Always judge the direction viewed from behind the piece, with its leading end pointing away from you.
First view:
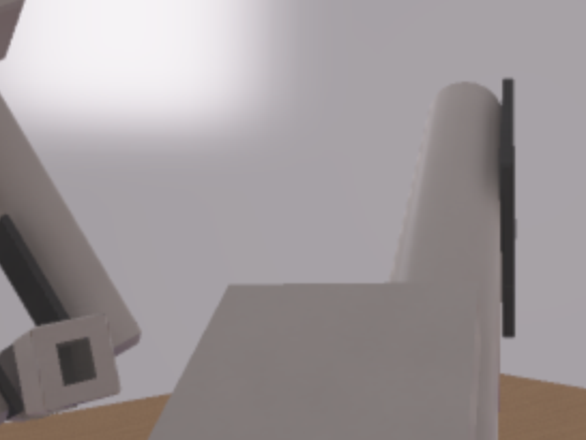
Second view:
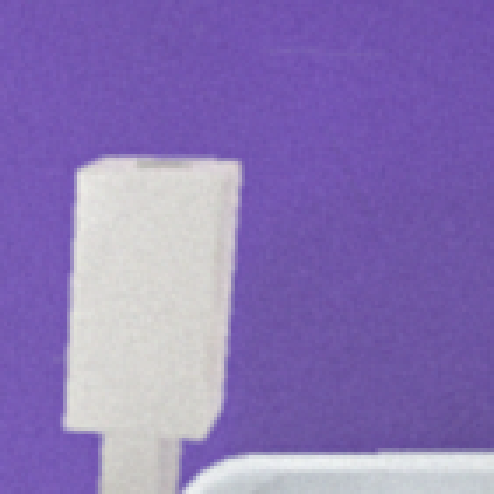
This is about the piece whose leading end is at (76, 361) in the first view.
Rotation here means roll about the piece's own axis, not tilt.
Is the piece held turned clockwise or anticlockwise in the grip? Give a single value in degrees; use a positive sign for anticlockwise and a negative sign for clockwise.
18

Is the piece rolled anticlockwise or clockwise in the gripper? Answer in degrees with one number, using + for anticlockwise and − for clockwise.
18
